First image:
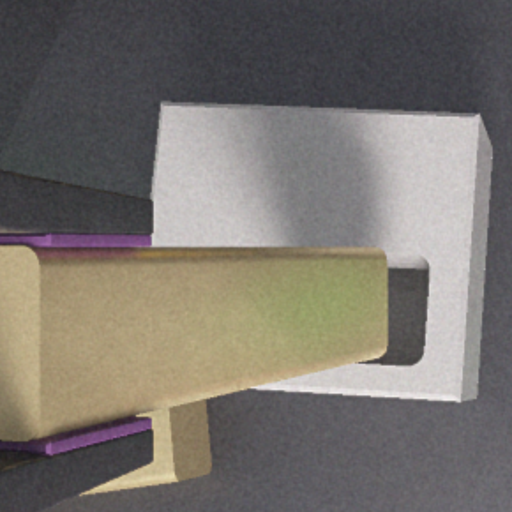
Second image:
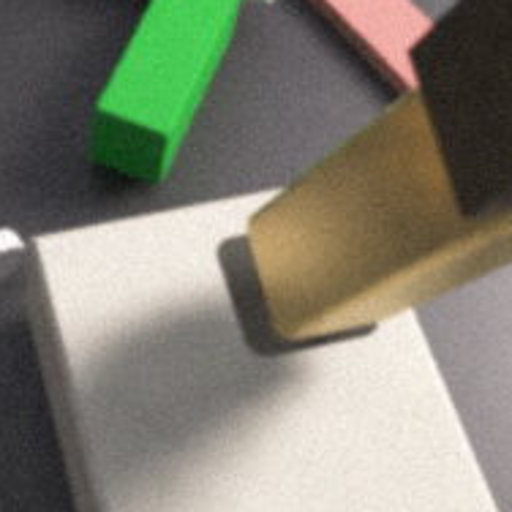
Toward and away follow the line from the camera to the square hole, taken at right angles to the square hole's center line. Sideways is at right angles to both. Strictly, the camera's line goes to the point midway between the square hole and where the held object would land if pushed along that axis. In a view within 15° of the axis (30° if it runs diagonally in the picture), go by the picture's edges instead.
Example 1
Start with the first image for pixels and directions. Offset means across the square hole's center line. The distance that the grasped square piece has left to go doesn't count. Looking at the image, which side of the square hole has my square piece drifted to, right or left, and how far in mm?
Left, 4.1 mm

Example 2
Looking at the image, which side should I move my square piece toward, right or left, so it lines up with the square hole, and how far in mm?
Right, 4.1 mm

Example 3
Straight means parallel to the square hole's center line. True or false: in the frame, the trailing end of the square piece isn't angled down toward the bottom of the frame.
False

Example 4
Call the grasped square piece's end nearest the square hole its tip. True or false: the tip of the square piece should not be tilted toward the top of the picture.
True

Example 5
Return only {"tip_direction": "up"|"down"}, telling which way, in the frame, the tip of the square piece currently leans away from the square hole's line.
{"tip_direction": "up"}

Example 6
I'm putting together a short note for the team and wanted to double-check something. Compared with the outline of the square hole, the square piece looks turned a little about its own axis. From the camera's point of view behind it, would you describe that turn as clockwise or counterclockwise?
Counterclockwise

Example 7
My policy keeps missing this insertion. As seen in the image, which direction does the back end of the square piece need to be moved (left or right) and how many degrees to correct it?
Right, 15 degrees
